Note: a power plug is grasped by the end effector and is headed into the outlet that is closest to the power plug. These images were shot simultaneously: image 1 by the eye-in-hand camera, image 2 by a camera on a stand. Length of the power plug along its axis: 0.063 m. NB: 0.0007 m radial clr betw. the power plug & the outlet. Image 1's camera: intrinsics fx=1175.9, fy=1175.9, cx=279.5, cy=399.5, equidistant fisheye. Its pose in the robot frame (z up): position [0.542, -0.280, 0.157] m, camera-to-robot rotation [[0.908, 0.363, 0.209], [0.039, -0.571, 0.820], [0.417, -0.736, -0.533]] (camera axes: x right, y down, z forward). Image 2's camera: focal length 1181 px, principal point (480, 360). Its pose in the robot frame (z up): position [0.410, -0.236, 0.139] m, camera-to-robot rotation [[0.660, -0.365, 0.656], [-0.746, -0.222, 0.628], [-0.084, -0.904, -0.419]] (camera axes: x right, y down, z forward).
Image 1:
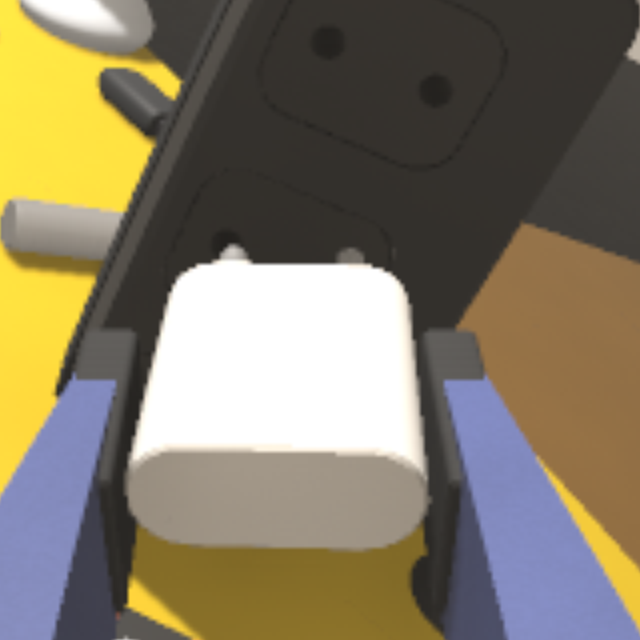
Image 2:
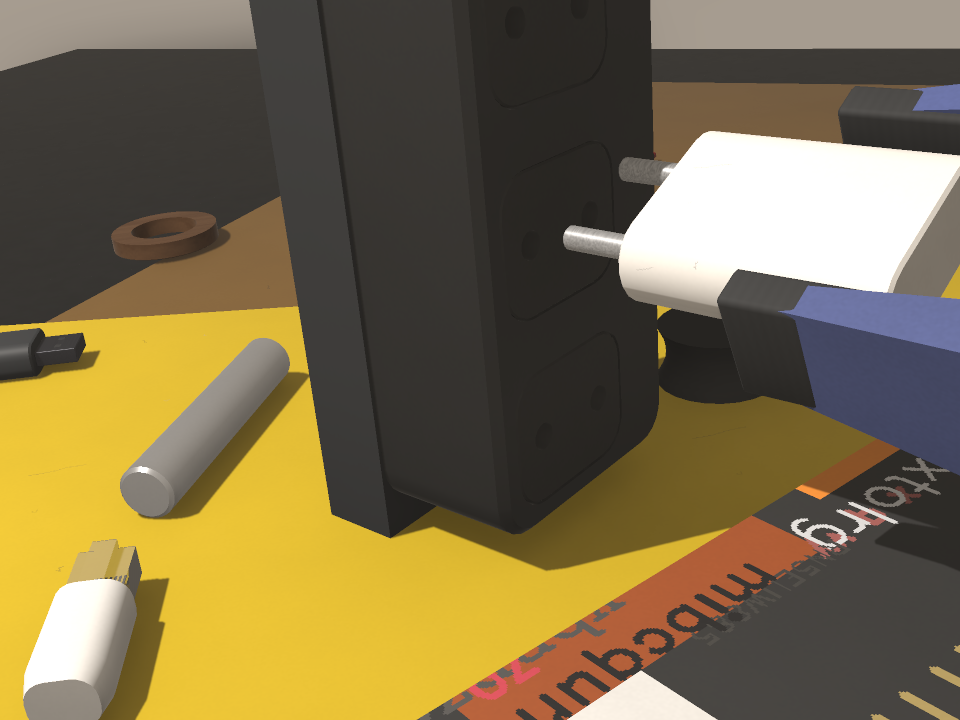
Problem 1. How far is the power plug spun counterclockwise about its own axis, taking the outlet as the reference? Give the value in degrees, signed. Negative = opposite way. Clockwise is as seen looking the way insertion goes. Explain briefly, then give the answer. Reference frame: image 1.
Across its tip, its midline runs from (221, 256) to (363, 259)
Matched to the outlet, that would run from (227, 230) to (356, 285)
So it's rolled about 25° counterclockwise
Final answer: 25

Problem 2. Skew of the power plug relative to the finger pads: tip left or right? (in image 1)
right

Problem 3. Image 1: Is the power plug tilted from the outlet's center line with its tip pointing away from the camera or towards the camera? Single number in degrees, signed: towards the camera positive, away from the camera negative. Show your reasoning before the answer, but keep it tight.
Tip at (292, 257)
50 mm back along its center line: (280, 437)
If it were straight, that would be at (294, 448)
The difference has a component of 11.0 px towards the camera
At about 6.22 px/mm, that's 11.0 / 6.22 = 1.8 mm
Its tail end leans asin(1.8 / 50) = 2° that way, so its tip points away from the camera
Final answer: -2

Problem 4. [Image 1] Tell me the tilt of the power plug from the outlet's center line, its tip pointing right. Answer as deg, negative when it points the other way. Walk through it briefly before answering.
Tip at (292, 257)
50 mm back along its center line: (280, 437)
If it were straight, that would be at (294, 448)
The difference has a component of 14.7 px left
At about 7.88 px/mm, that's 14.7 / 7.88 = 1.9 mm
Its tail end leans asin(1.9 / 50) = 2° that way, so its tip points right
Final answer: 2

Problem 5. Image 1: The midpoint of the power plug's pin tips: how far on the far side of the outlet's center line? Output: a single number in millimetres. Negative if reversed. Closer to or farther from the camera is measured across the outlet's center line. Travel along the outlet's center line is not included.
-6.2
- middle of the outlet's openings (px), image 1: (277, 264)
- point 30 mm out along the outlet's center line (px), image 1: (276, 362)
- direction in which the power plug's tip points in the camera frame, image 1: [0.04, -0.56, 0.83]
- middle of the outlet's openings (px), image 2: (561, 229)
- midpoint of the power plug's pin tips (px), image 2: (596, 202)
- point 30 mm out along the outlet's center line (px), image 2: (702, 254)
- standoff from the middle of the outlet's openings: 8.6 mm
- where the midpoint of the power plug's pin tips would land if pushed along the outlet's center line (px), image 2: (558, 196)
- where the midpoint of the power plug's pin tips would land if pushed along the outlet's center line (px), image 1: (292, 233)
